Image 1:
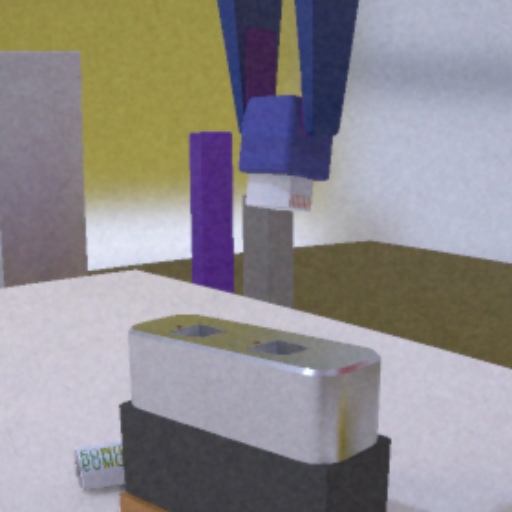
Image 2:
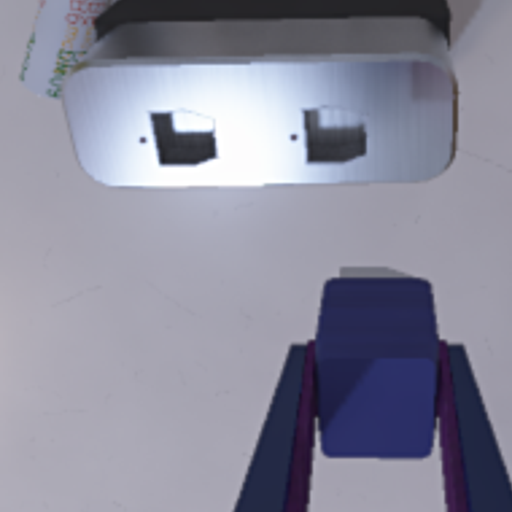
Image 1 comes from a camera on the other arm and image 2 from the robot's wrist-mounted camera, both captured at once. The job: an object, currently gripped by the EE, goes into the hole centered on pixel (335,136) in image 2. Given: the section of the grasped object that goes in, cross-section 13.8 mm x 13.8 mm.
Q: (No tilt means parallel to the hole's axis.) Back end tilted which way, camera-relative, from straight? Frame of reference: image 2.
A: Toward the camera.
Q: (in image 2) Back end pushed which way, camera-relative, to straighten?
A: Away from the camera.
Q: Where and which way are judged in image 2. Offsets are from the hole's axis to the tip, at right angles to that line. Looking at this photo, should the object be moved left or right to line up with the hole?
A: It should be moved left.
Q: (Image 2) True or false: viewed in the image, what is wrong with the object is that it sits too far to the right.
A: True
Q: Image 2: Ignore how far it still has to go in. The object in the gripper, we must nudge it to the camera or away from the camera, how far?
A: To the camera, 11 mm.
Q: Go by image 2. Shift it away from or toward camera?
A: Toward
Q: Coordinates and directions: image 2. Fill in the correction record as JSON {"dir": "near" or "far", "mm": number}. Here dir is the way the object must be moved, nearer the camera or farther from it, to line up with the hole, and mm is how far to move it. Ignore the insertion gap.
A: {"dir": "near", "mm": 11}
